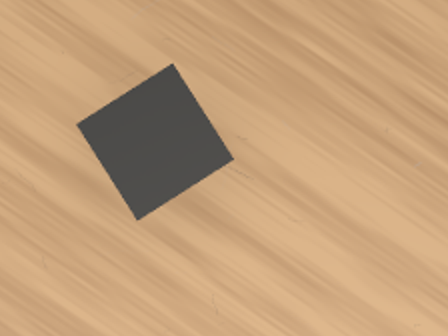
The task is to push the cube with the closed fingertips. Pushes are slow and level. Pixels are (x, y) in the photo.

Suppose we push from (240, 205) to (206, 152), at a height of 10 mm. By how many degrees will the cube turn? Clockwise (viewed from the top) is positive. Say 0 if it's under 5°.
-21
